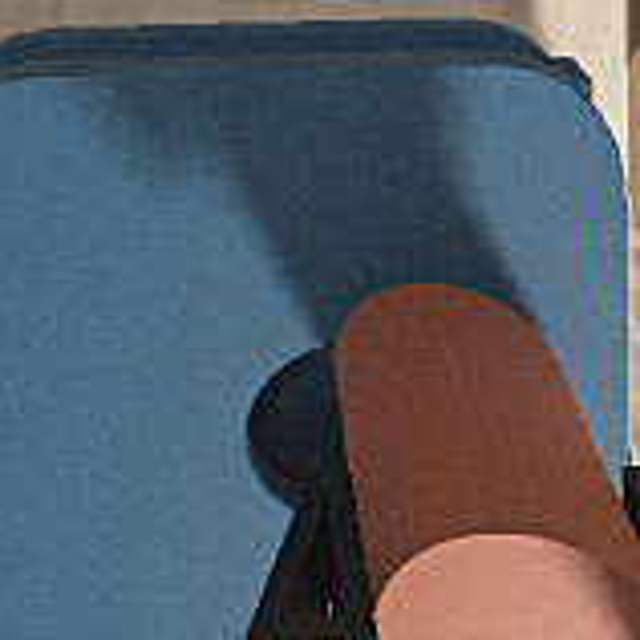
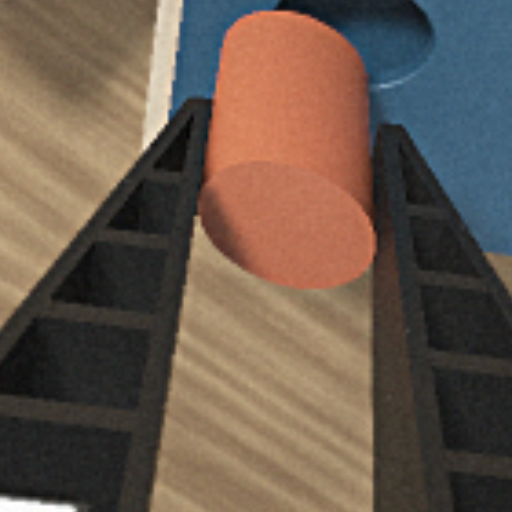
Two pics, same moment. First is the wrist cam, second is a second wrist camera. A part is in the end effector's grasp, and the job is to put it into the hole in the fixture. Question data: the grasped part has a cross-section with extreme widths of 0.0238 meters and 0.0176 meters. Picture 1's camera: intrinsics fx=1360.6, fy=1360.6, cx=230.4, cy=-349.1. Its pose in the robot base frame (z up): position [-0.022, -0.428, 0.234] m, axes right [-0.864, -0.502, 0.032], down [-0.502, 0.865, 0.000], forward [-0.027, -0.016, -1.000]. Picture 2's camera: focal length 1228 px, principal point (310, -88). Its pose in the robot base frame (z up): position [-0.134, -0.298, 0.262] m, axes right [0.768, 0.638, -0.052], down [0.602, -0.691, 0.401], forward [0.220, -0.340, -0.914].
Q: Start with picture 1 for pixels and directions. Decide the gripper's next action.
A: Tilt the part's rear end 2.1° right, pivoting on its tip. Roll it 24.3° counterclockwise, as seen from its rear end. Shift the part 9.1 mm left and 3.8 mm to the far side. Then push it straight in.
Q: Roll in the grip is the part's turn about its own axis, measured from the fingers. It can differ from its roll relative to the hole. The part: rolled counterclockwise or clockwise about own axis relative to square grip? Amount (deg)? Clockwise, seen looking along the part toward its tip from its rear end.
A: 24.3° clockwise
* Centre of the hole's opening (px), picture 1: (371, 432)
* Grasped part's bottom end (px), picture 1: (450, 377)
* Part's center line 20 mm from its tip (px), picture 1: (488, 505)
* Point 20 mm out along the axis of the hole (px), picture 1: (402, 567)
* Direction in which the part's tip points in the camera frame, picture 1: [0.01, 0.00, 1.00]
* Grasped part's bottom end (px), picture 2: (295, 67)
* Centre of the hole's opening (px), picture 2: (352, 34)
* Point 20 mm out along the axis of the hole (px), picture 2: (349, 106)
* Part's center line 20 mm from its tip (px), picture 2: (291, 142)
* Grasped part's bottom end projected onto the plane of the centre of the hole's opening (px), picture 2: (296, 60)
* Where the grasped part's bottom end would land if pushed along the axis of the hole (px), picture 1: (447, 368)
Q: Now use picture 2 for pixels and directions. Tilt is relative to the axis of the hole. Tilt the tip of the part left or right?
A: Right
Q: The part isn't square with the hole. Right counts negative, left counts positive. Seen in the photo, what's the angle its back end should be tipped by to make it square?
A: 2.2°
